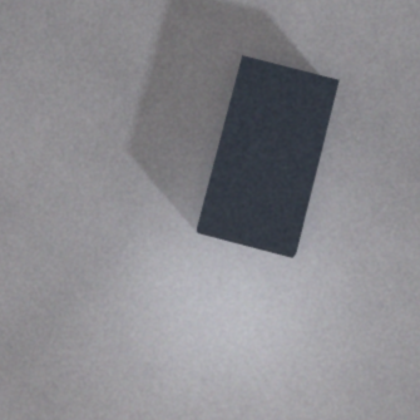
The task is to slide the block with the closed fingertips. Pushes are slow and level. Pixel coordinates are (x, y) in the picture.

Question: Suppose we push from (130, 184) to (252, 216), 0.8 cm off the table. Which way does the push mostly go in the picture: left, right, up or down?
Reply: right

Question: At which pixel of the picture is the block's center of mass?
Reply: (267, 157)

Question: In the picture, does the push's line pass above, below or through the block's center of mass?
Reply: Below it

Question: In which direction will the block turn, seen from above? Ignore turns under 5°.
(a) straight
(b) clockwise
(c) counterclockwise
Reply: c
